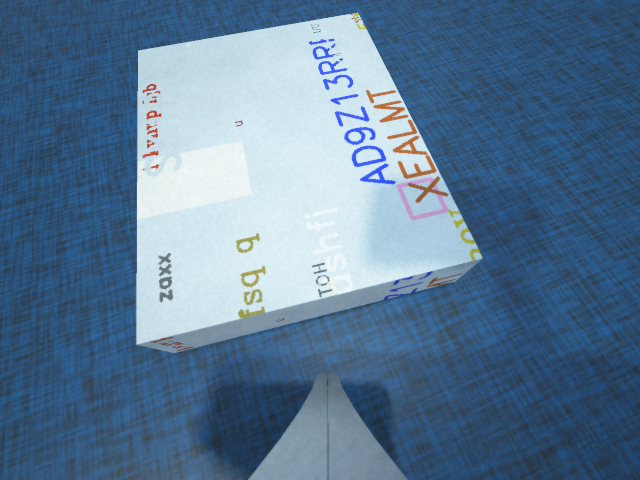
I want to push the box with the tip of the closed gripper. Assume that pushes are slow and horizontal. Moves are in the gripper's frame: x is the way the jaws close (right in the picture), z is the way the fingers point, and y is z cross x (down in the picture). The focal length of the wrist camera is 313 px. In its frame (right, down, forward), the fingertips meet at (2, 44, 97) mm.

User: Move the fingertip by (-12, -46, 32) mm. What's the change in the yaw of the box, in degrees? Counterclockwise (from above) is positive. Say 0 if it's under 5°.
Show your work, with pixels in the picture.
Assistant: The push goes from (327, 382) to (294, 221).
In the picture, it goes mostly up.
The center of mass is at (281, 155). Projected to the push's height, it's at (280, 151).
The push's line passes through the center of mass.
Pushing up, through the center of mass, slides it with almost no turn.
Answer: 0
